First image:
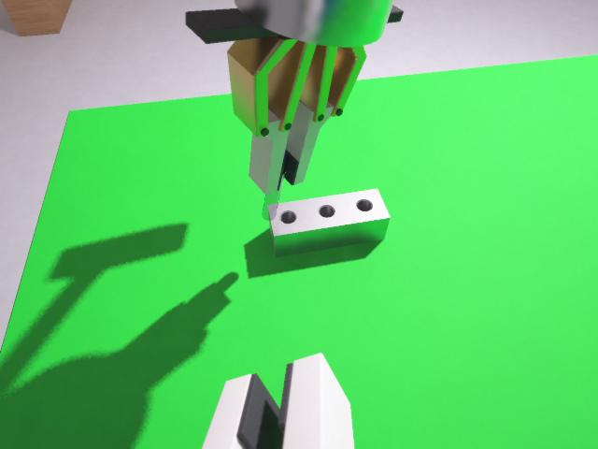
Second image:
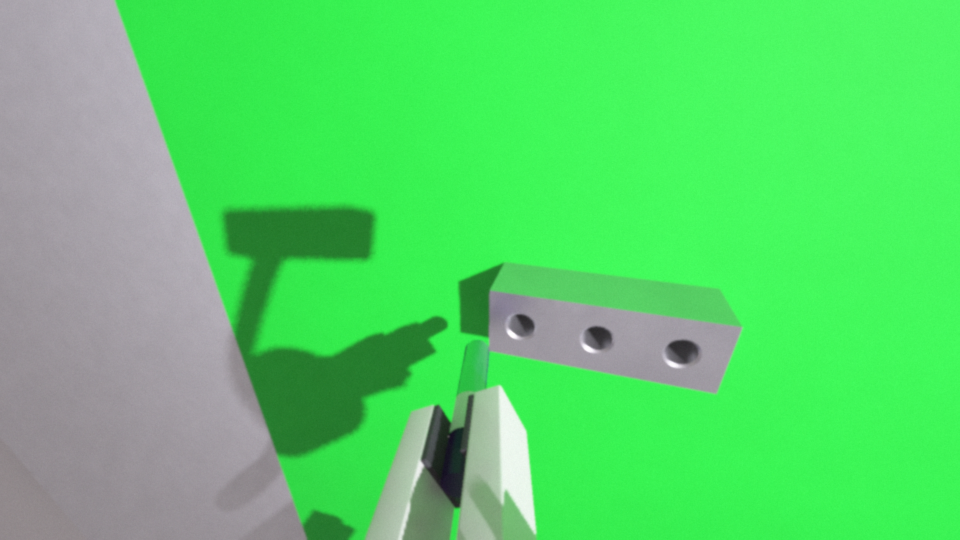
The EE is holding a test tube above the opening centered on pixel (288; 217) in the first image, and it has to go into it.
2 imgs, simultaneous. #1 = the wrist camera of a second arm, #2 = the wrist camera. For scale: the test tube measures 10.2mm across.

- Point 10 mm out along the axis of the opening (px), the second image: (516, 341)
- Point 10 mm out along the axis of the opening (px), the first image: (287, 208)
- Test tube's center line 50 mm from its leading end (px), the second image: (463, 455)
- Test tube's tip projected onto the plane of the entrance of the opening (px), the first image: (269, 226)
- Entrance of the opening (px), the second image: (520, 326)
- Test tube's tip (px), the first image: (268, 216)
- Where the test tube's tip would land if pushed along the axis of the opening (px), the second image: (485, 332)
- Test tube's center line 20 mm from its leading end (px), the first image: (272, 196)
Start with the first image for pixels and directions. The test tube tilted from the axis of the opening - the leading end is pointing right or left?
Left
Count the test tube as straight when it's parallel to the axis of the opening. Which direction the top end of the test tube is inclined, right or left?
It is inclined to the right.
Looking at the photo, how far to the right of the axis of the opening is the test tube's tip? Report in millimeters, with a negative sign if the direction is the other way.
-14.8
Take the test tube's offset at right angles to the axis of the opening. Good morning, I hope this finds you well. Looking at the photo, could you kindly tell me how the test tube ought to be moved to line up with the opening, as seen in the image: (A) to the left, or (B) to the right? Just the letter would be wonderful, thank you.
B
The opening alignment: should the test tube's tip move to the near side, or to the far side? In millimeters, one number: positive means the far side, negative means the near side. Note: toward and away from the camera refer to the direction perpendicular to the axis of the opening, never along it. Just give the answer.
7.9
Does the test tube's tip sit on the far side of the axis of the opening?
No
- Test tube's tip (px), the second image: (477, 348)
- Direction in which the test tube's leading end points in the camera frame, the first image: [-0.19, 0.67, 0.72]
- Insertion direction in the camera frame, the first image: [0.00, 0.63, 0.78]
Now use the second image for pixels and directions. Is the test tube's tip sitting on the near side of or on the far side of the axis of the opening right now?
Far side
